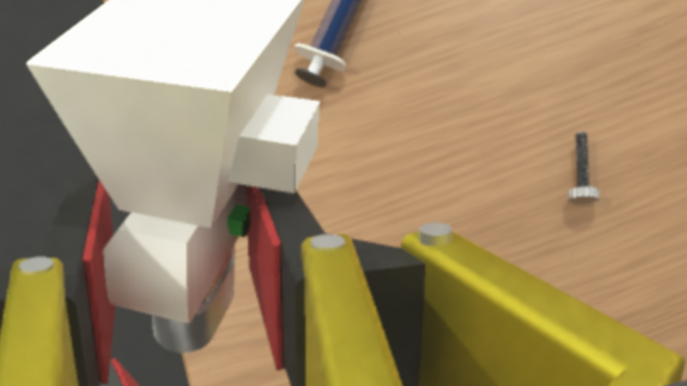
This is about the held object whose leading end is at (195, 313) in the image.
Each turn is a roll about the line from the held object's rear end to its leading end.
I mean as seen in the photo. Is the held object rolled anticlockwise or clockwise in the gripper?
clockwise
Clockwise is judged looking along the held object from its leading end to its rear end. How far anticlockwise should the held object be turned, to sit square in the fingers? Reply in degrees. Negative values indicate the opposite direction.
-25
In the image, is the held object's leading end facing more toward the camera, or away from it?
away
